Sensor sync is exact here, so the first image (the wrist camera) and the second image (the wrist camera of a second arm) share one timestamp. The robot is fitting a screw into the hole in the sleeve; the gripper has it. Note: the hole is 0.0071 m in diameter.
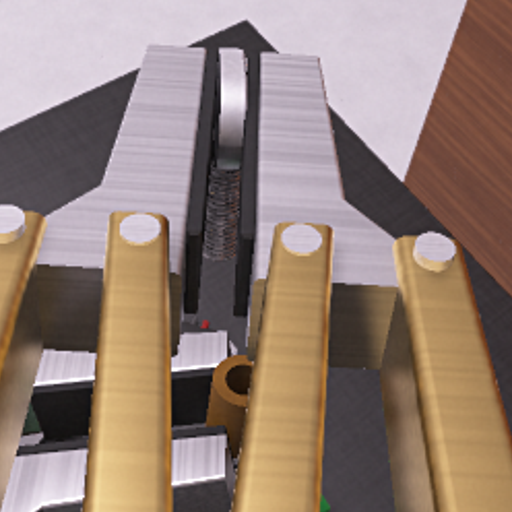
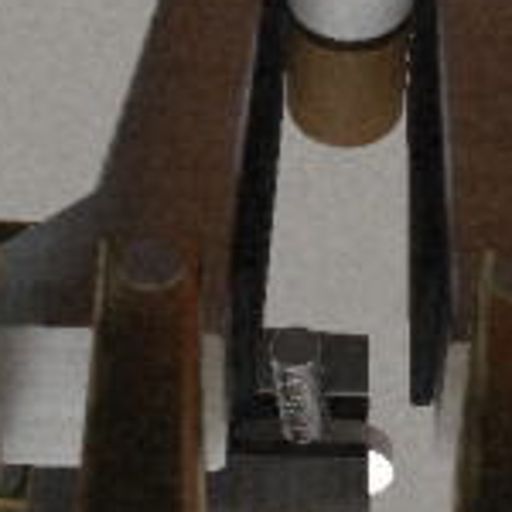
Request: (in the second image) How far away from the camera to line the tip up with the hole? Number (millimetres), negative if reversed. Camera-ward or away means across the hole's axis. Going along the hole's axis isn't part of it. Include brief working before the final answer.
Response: The second image: tip at x=295, y=346, hole at x=345, y=100
The first image: tip at x=218, y=250, hole at x=244, y=379
Let g be the gap along the axis, d the offset away from the second image's camera, and s the offset to the right in the second image
s ≈ -4.8 mm
In the second image it looks 28.2 mm out along the axis: 0.61 g - 0.79 d - 0.02 s = 28.2
In the first image it looks -7.7 mm across the axis (right is positive): 0.99 d - 0.12 s = -7.7
Solving: g = 35.2 mm, d = -8.4 mm
Answer: 8.4
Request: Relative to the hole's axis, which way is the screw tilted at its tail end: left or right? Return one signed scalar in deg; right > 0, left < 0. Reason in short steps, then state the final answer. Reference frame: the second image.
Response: Tip at x=295, y=346
20 mm back along its center line: x=306, y=432
If it were straight, that would be at x=295, y=425
The difference has a component of 11.8 px right
At about 8.09 px/mm, that's 11.8 / 8.09 = 1.5 mm
Its tail end leans asin(1.5 / 20) = 4° that way, so its tip points left
Answer: 4
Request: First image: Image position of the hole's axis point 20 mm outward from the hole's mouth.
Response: x=258, y=302
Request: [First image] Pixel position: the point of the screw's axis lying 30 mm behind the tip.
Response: x=231, y=87
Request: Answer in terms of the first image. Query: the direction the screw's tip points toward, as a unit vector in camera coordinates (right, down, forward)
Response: [-0.08, 0.89, 0.45]
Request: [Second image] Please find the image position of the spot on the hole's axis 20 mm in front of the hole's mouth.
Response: x=341, y=211
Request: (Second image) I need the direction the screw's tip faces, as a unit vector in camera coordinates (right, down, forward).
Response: [-0.02, -0.68, -0.73]
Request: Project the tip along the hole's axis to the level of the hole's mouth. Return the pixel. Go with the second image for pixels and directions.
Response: x=295, y=168
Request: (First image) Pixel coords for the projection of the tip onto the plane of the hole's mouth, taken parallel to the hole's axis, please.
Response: x=197, y=397
